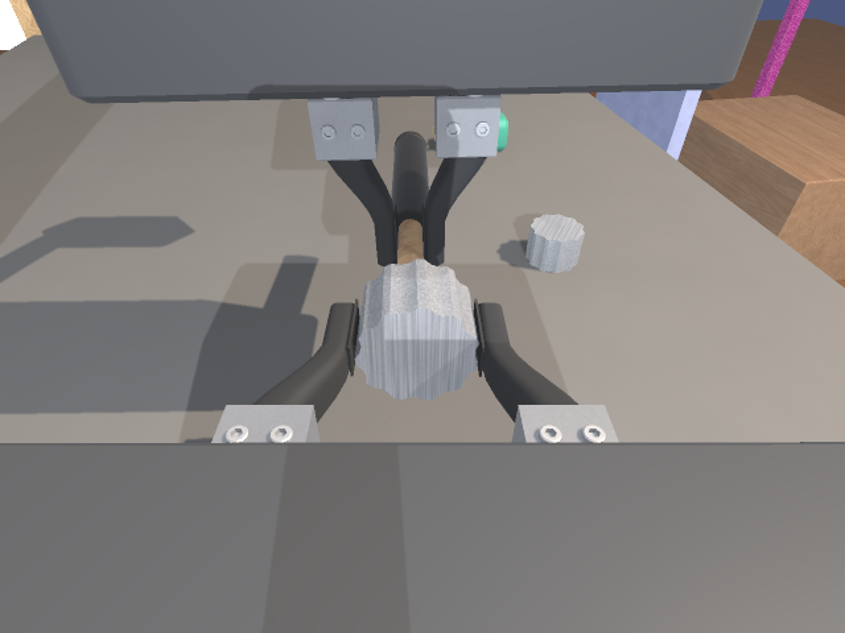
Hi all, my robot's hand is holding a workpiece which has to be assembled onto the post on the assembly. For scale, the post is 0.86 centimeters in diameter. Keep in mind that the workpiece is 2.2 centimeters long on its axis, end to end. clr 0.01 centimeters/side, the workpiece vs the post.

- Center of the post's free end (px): [410, 265]
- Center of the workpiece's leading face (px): [415, 306]
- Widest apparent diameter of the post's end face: 27 px
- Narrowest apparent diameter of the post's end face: 23 px
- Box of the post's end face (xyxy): [397, 253, 423, 276]
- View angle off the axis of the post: 31.9°
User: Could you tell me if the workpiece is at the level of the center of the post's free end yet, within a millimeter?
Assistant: No
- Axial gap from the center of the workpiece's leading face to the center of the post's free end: 22.2 mm
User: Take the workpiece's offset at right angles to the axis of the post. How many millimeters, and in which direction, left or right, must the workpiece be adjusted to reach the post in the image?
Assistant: 1.6 mm, left
